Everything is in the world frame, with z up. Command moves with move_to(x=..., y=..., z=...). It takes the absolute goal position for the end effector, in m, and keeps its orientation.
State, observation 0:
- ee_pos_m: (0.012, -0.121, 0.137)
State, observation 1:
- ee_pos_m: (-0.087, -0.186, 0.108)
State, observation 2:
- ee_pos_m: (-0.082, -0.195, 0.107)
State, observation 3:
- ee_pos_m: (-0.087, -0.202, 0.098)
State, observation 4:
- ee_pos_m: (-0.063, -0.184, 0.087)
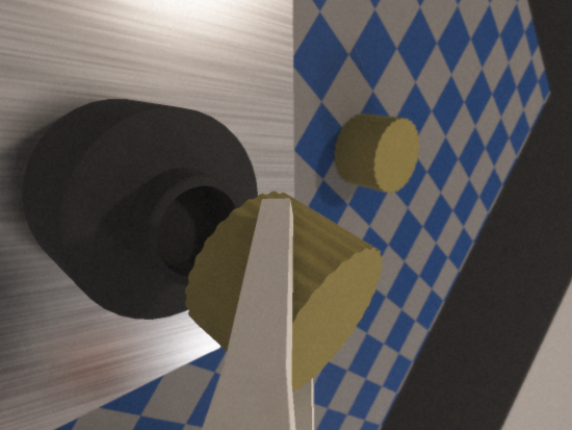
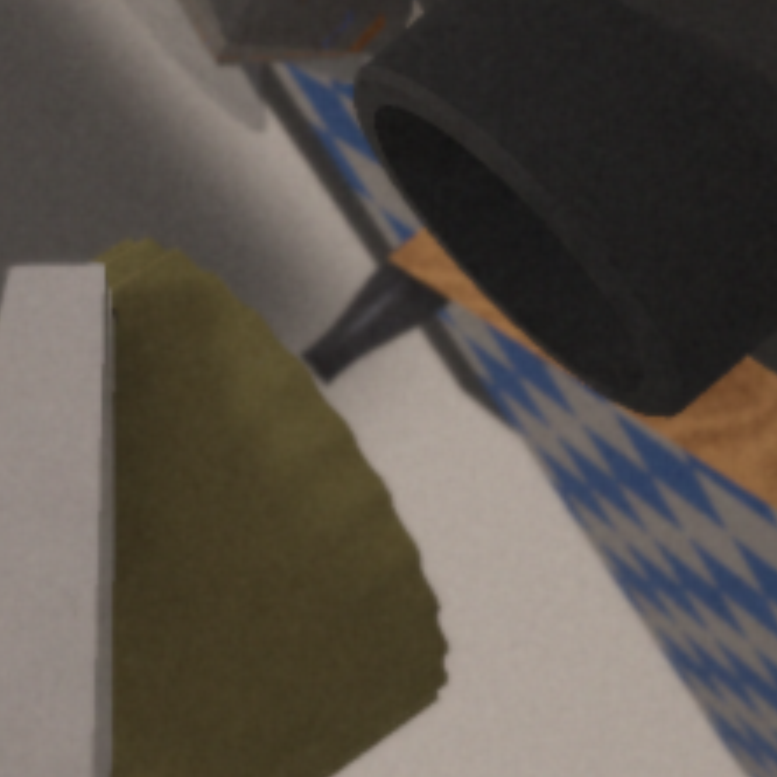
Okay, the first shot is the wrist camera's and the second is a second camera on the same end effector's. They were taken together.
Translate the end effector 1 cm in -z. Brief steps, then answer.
Now at (-0.063, -0.184, 0.087)
Move by (0.000, 0.000, -0.010)
x: -0.063 + 0.000 = -0.063
y: -0.184 + 0.000 = -0.184
z: 0.087 - 0.010 = 0.077
Answer: move_to(x=-0.063, y=-0.184, z=0.077)
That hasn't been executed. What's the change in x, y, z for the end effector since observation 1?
(0.024, 0.002, -0.021)
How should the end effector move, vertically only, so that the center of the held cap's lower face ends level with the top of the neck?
move_to(x=-0.063, y=-0.184, z=0.064)
